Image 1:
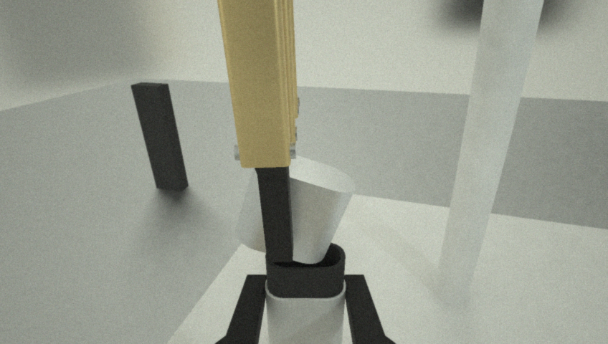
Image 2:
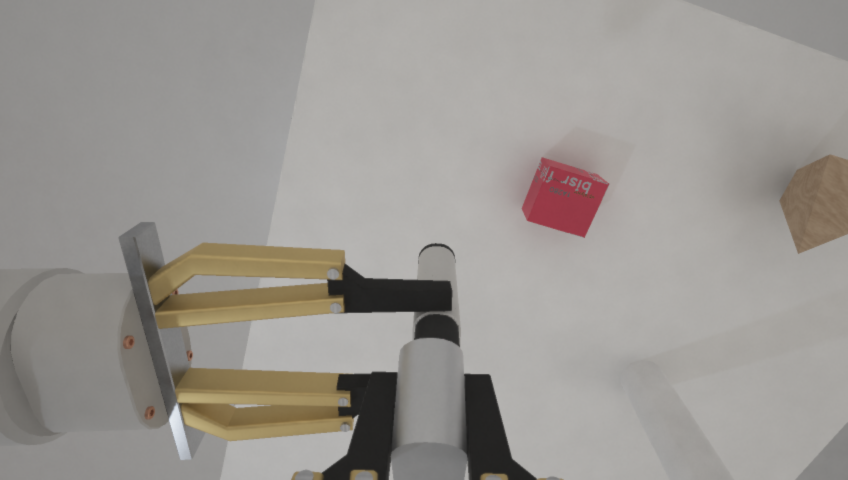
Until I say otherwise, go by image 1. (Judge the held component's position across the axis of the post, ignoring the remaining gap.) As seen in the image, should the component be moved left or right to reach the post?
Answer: Right
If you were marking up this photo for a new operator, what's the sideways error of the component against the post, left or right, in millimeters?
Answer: Left, 10.6 mm
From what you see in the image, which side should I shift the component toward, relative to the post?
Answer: The right
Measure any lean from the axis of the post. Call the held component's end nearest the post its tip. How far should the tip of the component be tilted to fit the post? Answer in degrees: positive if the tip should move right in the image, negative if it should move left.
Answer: +18.9°
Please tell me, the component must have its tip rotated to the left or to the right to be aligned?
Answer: To the right.
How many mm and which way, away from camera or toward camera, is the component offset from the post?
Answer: 1.6 mm toward the camera.
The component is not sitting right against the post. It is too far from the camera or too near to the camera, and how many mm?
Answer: Too near to the camera, by 1.6 mm.
